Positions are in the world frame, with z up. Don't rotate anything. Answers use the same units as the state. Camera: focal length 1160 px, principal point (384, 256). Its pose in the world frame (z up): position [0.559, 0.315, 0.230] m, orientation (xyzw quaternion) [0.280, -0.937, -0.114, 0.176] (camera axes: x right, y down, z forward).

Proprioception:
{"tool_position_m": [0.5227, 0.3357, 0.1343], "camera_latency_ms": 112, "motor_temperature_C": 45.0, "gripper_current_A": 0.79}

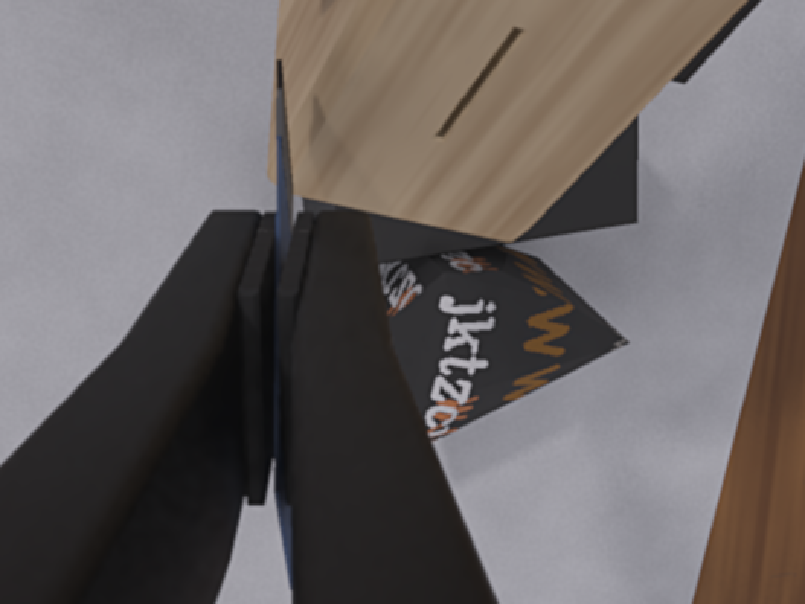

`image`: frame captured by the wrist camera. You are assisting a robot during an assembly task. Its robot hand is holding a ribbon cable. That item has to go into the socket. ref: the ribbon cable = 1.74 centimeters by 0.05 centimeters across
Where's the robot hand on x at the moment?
0.5227
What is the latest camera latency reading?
112 ms
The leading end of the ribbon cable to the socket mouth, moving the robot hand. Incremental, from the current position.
[-0.0119, -0.0136, 0.0068]
